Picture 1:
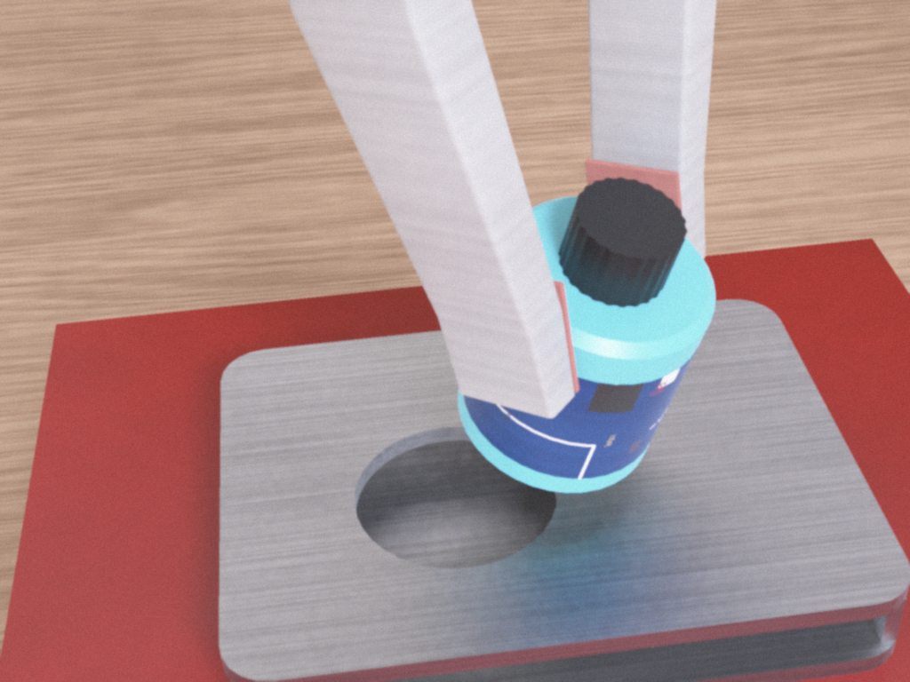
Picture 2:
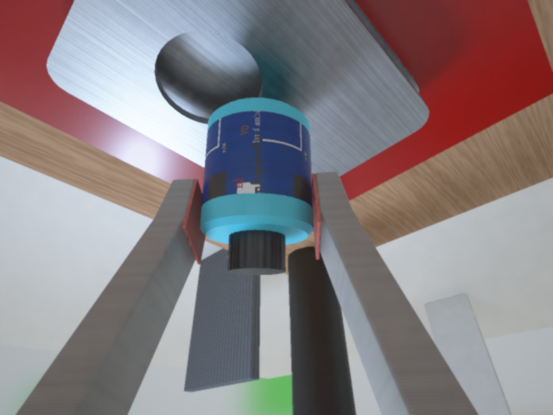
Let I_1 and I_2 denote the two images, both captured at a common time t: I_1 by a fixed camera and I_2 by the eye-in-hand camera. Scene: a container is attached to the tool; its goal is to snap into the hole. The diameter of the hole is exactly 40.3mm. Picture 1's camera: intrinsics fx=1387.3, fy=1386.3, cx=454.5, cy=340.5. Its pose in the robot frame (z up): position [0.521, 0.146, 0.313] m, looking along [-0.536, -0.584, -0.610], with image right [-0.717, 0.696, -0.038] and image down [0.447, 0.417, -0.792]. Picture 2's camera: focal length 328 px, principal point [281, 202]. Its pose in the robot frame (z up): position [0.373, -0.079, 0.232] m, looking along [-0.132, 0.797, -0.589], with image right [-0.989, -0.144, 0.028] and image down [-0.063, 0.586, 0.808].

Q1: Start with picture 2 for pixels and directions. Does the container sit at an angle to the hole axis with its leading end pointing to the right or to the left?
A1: Left
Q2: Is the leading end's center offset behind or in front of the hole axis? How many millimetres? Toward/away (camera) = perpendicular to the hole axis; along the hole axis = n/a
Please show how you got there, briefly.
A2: Picture 2: leading end at [259, 125], hole at [209, 84]
Picture 1: leading end at [552, 416], hole at [455, 493]
Let g be the gap along the axis, d the offset away from picture 2's camera, and s the offset to the right in picture 2
s ≈ 20.2 mm
In picture 2 it looks 10.4 mm out along the axis: 0.58 g + 0.81 d - 0.1 s = 10.4
In picture 1 it looks 14.1 mm out along the axis: 0.72 g - 0.53 d + 0.44 s = 14.1
Solving: g = 12.1 mm, d = 6.6 mm
=> Behind, 6.6 mm
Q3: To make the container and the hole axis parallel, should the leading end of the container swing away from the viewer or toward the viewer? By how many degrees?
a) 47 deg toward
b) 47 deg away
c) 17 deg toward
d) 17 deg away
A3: d
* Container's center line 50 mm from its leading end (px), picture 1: [622, 240]
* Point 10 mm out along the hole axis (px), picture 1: [453, 456]
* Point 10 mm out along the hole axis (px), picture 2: [207, 100]
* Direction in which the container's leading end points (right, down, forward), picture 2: [0.00, -0.95, 0.32]
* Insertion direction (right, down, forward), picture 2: [-0.03, -0.81, 0.59]
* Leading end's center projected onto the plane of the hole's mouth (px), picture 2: [259, 105]
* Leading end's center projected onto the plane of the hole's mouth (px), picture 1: [551, 462]
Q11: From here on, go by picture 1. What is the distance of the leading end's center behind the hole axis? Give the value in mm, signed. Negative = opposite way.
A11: +8.7
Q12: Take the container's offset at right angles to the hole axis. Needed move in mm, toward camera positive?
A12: 8.7 mm
